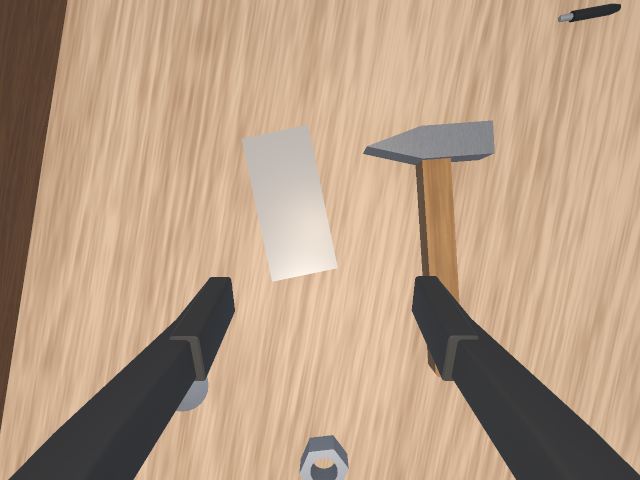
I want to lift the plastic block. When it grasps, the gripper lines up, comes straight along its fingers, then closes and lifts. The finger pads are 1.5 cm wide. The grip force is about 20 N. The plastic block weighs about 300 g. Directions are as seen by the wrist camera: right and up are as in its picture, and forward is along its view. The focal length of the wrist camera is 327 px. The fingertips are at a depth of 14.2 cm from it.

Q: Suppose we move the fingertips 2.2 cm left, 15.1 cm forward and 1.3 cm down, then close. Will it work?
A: No
